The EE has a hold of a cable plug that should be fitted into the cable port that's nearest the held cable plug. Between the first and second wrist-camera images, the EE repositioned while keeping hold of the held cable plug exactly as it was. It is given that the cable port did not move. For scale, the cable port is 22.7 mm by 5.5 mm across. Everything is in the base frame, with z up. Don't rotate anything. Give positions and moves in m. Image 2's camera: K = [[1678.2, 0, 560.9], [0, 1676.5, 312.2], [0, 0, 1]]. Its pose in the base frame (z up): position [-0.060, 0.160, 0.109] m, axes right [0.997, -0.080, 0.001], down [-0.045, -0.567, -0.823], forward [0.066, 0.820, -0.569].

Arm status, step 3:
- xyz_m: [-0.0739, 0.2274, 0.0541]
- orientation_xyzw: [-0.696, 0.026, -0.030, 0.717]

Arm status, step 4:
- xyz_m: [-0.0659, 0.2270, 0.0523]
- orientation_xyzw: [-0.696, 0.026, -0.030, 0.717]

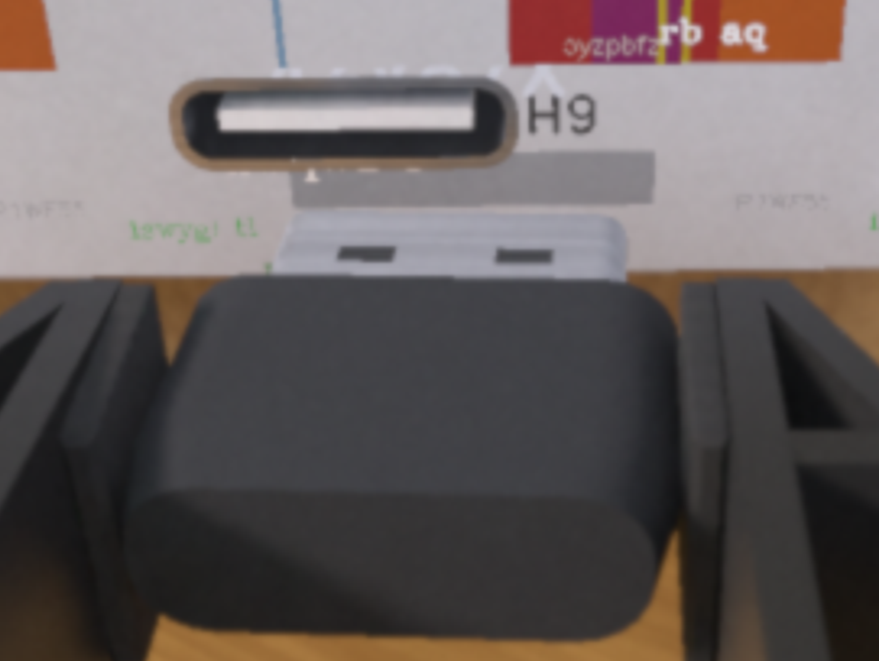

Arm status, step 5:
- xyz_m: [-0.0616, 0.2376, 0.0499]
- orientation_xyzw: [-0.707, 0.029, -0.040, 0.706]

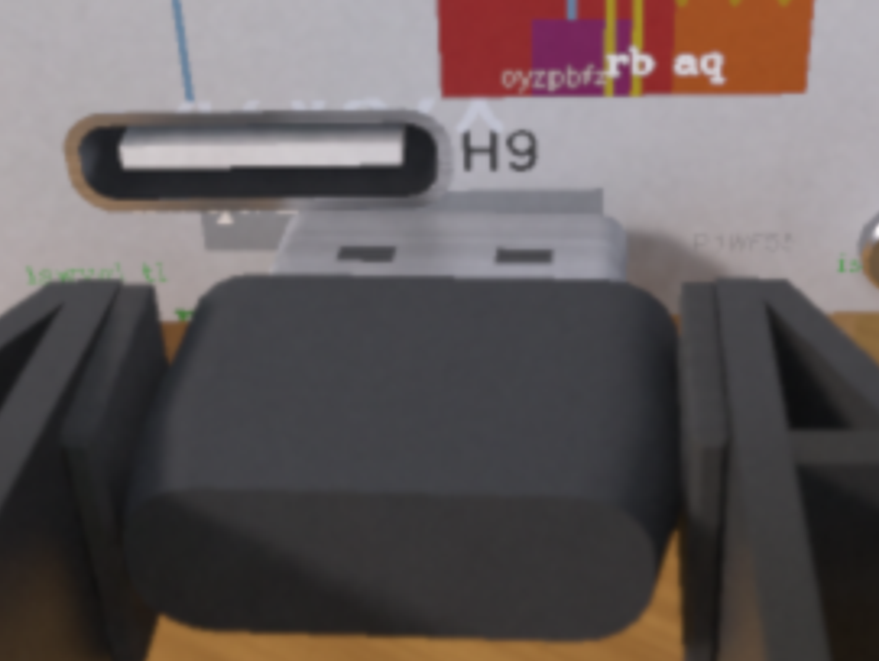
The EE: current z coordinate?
0.0499
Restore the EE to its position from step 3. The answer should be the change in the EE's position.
[-0.0123, -0.0102, 0.0042]
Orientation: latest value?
[-0.707, 0.029, -0.040, 0.706]
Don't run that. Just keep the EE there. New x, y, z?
[-0.0616, 0.2376, 0.0499]
